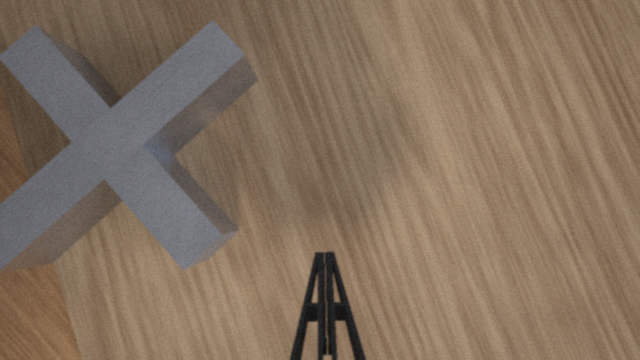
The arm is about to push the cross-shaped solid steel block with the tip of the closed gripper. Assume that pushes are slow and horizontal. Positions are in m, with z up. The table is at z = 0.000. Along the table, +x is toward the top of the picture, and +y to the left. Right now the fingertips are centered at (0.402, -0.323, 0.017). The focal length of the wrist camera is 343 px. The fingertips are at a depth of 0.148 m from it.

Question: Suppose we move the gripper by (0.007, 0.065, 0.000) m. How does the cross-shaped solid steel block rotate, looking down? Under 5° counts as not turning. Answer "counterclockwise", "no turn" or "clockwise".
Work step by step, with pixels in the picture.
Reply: The push goes from (324, 256) to (175, 239).
In the picture, it goes mostly left.
The center of mass is at (127, 149).
The push's line passes below the center of mass.
Pushing left, below the center of mass, turns it clockwise.
Answer: clockwise
